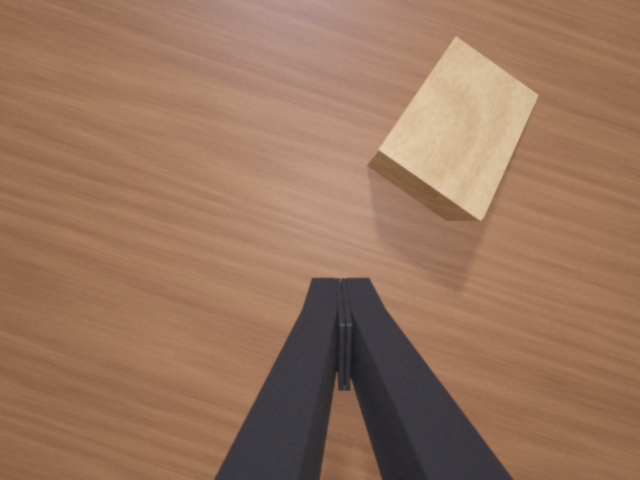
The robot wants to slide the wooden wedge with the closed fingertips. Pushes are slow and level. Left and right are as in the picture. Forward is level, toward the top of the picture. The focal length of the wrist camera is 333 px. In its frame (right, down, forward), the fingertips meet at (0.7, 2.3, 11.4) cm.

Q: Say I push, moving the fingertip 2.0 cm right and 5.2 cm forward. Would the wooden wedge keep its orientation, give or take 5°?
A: No.
